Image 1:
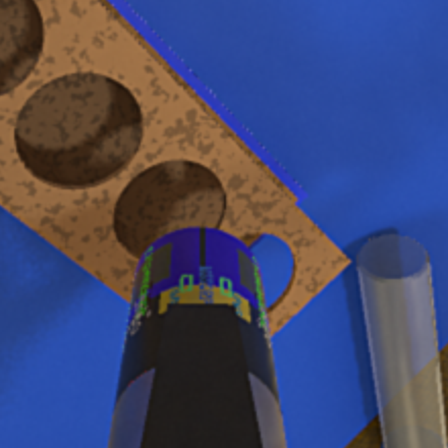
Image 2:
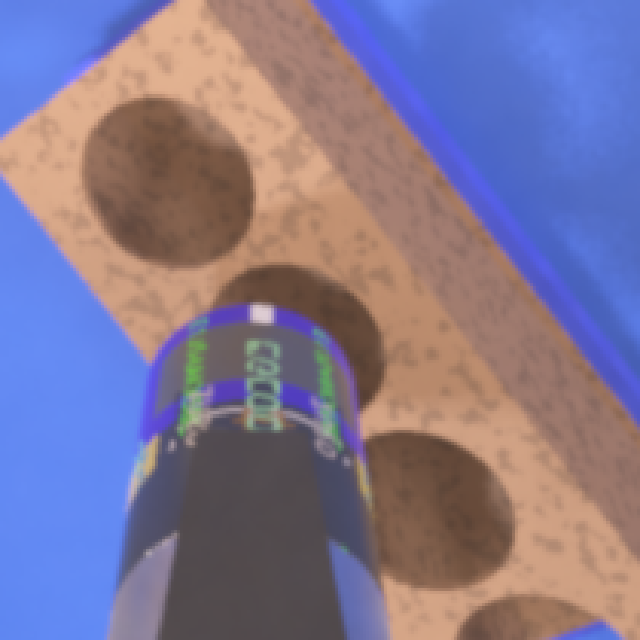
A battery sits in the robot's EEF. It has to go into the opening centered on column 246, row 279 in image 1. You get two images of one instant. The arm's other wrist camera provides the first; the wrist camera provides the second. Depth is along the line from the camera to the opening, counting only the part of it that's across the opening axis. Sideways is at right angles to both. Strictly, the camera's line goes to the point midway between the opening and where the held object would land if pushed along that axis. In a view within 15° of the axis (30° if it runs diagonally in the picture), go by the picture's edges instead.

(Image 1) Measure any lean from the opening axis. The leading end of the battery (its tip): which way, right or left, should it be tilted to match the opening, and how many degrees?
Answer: Left, 15°
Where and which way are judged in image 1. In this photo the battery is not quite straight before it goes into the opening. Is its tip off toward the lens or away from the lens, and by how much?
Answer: Away from the lens, 8°
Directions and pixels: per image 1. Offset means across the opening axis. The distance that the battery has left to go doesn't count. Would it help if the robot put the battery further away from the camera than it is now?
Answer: Yes
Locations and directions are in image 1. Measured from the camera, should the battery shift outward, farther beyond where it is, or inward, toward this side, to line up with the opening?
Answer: Outward
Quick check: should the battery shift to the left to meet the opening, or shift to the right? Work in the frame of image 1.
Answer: It should shift to the right.
